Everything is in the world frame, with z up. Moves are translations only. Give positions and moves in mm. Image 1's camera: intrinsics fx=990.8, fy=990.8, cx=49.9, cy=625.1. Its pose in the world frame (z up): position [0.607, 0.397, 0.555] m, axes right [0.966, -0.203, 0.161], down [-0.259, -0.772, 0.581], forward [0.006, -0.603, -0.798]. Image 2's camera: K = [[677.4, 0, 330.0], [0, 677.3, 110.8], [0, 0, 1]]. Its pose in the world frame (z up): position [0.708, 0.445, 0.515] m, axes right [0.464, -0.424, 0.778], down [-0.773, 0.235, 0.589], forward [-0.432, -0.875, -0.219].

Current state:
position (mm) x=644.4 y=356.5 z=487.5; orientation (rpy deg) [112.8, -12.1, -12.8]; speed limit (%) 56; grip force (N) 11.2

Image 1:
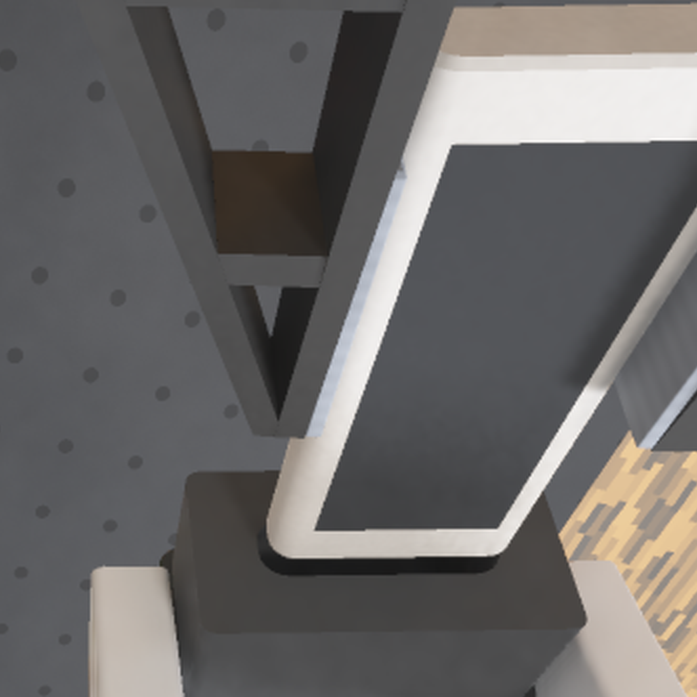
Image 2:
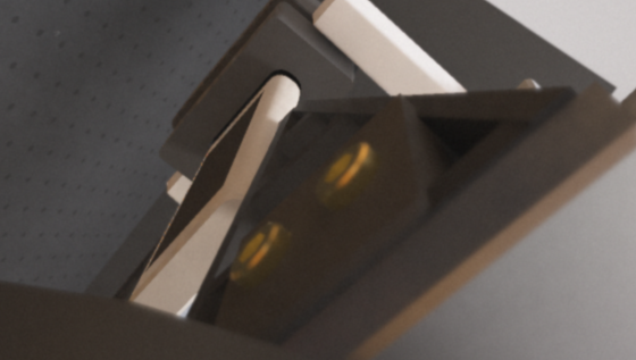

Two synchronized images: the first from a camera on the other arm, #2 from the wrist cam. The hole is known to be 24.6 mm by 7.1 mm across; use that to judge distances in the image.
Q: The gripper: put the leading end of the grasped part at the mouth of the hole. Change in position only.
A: x=-0.4 y=-2.0 z=-1.0
